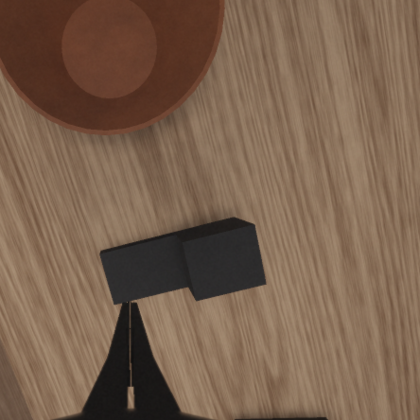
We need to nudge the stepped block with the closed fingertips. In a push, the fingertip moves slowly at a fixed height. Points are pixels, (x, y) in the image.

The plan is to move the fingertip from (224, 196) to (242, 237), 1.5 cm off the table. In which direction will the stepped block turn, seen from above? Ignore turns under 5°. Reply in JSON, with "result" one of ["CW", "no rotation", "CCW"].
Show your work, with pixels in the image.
In the image, it goes mostly down.
The center of mass is at (195, 259).
The push's line passes right of the center of mass.
Pushing down, right of the center of mass, turns it clockwise.
Answer: {"result": "CW"}
